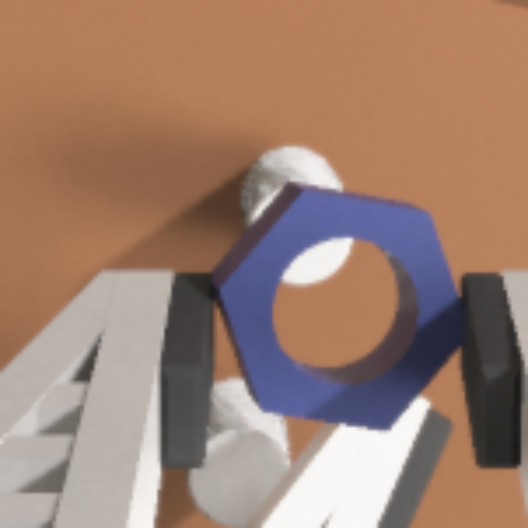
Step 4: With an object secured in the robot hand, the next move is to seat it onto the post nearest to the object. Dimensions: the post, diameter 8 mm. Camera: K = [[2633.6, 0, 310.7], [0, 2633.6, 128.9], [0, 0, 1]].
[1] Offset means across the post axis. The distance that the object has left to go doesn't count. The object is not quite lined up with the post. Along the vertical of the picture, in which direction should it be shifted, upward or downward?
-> Downward
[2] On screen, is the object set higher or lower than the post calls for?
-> higher
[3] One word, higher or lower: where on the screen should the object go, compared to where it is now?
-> lower
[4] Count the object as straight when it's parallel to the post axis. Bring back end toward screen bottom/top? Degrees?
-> Toward screen bottom, 7°
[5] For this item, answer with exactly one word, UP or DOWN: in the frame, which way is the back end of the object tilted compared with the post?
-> UP
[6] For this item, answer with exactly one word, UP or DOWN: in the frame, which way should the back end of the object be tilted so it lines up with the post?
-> DOWN
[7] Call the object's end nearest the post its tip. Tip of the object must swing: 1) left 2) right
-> 2
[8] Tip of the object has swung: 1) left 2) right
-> 1
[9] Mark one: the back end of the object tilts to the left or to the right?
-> right
